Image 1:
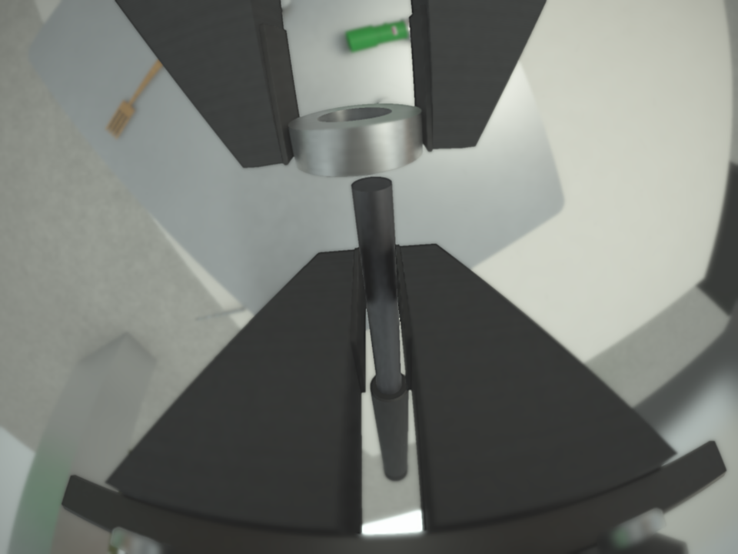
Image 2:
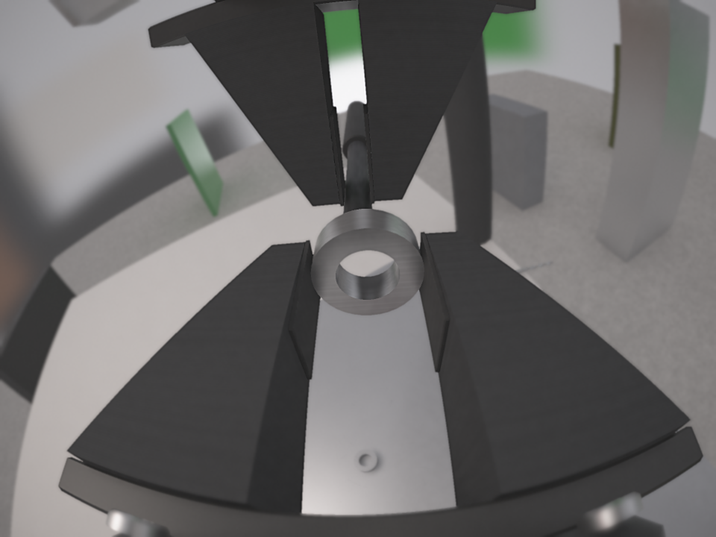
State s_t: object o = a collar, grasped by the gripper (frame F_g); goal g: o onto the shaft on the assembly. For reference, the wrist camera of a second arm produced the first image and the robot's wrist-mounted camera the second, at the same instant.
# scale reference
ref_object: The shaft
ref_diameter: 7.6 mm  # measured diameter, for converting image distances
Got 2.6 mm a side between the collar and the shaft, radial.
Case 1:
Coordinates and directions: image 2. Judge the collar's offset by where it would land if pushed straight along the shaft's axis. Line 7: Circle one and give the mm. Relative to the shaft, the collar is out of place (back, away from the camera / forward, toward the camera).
Back, away from the camera, 1 mm
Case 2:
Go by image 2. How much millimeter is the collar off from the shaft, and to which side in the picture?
2 mm to the right
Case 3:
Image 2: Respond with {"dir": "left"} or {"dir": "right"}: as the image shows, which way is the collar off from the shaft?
{"dir": "right"}
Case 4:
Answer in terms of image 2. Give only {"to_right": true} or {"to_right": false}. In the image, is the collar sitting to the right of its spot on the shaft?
{"to_right": true}
